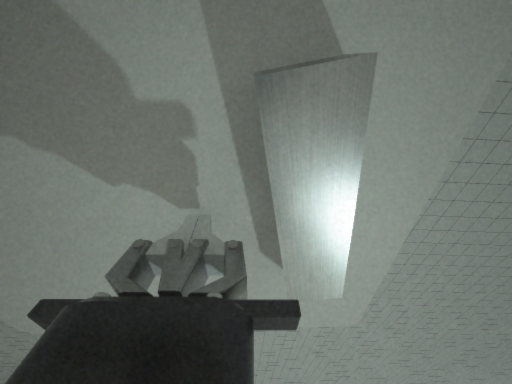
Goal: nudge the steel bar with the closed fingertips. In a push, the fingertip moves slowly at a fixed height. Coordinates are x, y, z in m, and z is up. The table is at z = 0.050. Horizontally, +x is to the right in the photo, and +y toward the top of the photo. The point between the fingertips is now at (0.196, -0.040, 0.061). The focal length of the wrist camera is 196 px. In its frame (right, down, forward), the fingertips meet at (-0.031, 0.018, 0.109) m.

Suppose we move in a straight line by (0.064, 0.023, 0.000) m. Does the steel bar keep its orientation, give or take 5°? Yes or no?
No

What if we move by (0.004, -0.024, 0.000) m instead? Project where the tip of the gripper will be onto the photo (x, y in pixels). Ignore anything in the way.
(213, 252)

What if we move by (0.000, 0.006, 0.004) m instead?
(197, 222)
